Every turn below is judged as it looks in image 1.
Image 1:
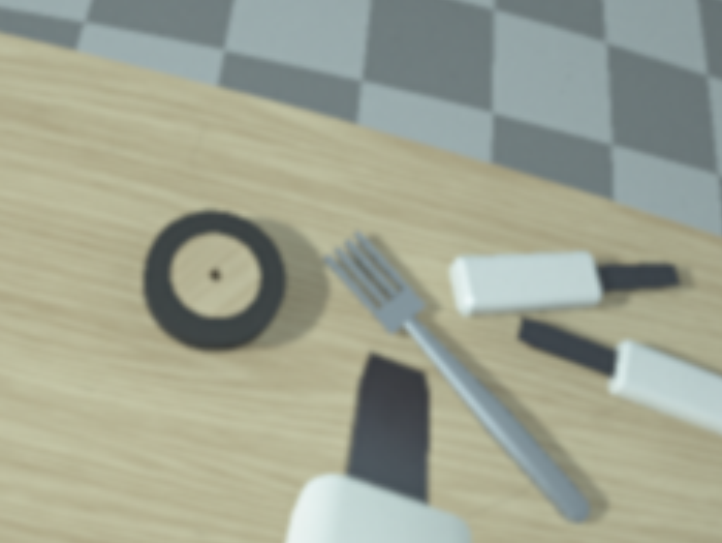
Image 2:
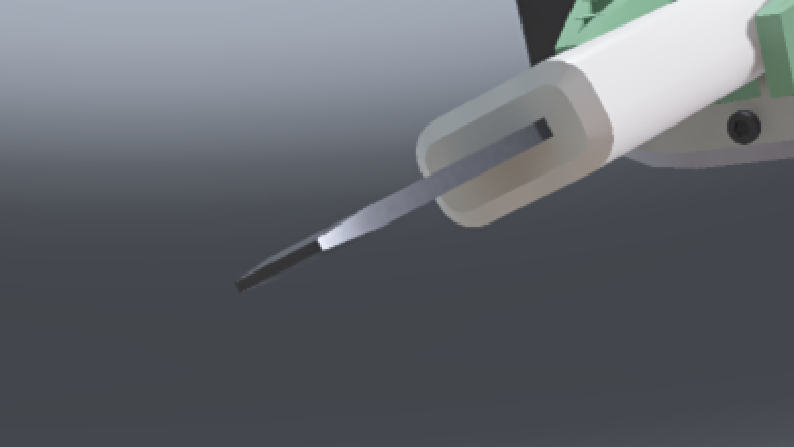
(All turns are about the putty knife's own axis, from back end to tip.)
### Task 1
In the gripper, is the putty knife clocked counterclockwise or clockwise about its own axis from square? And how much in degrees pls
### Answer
18° clockwise

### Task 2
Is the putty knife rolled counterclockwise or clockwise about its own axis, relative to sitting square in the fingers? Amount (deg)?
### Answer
18° clockwise

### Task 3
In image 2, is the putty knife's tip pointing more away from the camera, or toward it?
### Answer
toward
